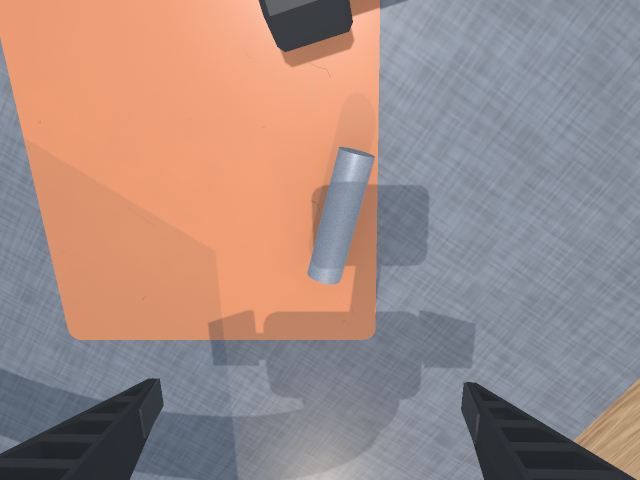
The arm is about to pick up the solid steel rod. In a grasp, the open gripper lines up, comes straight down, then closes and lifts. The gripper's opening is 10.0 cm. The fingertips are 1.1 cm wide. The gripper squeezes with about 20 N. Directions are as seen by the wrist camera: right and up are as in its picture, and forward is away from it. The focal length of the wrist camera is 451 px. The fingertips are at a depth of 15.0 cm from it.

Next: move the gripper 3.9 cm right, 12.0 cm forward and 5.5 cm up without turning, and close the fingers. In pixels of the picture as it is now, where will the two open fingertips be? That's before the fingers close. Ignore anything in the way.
(296, 233) and (464, 233)

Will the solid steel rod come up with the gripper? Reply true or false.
true
